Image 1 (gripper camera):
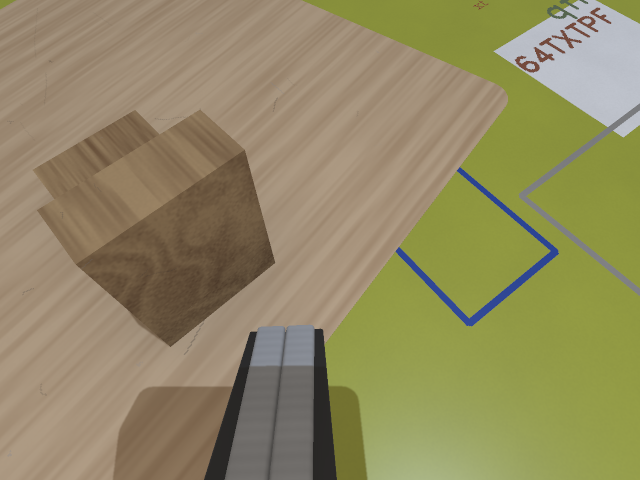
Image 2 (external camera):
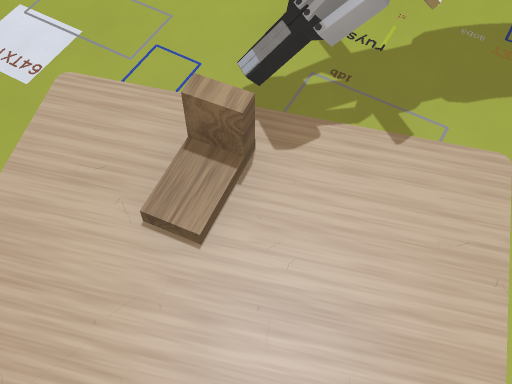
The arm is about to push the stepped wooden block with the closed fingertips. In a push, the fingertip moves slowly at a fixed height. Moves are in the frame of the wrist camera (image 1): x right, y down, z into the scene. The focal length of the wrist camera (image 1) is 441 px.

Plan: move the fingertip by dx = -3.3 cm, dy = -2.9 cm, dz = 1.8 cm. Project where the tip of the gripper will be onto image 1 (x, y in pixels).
(175, 235)

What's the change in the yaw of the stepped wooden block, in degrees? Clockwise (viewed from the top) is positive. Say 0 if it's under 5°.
0

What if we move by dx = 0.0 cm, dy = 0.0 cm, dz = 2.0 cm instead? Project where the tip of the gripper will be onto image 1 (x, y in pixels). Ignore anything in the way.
(293, 339)
